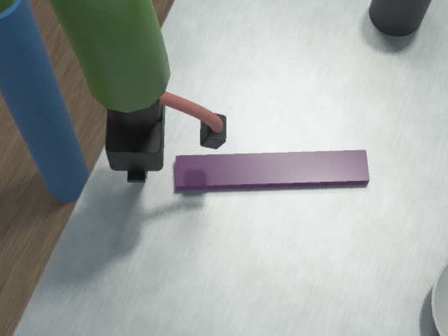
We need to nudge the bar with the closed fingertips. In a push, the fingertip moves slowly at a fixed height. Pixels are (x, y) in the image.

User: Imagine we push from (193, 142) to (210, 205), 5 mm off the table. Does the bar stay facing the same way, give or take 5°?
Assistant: No.
